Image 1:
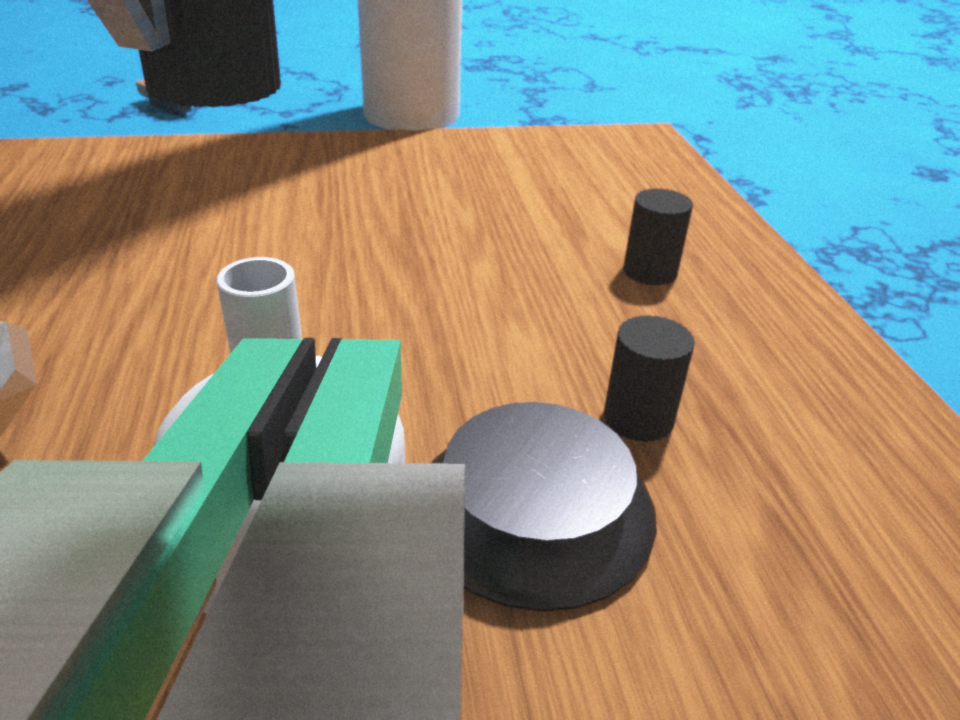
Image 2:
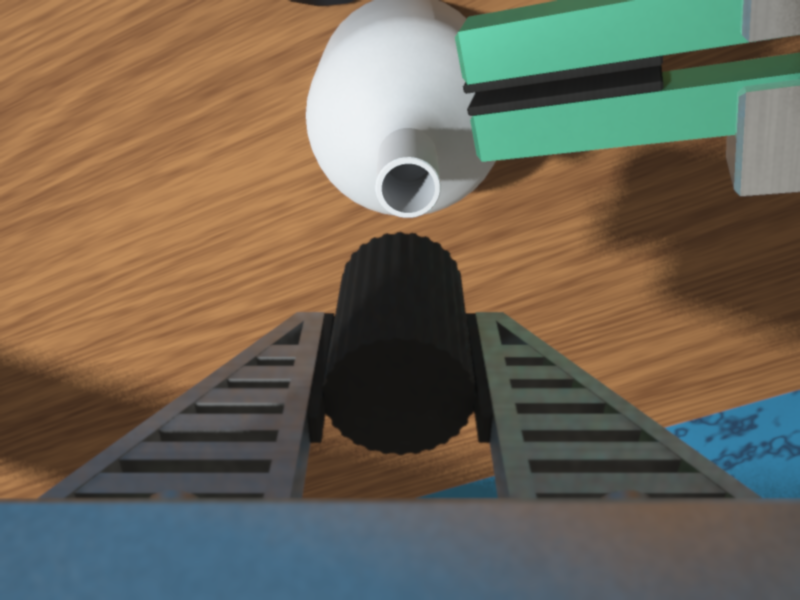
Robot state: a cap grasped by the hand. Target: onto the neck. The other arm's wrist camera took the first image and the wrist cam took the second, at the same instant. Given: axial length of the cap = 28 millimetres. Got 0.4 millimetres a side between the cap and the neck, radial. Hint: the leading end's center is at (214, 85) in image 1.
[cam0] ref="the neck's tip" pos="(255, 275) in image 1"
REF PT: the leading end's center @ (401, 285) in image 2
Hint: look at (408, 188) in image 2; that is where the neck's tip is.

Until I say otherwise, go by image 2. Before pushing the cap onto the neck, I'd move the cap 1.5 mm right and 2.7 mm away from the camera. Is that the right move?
No. That move goes the wrong way. Move the cap 1.5 mm right and 2.7 mm toward the camera. Then slide it straight on.
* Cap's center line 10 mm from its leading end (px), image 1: (205, 17)
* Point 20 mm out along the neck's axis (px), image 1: (239, 170)
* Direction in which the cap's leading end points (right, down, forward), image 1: [-0.06, 0.80, 0.59]
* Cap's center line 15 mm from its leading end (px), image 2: (400, 339)
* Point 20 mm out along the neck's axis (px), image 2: (409, 234)
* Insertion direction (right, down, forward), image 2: [0.00, -0.55, 0.83]
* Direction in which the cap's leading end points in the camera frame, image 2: [0.01, -0.54, 0.84]
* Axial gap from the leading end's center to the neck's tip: 33.0 mm
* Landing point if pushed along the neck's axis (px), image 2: (401, 200)
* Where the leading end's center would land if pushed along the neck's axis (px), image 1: (245, 269)
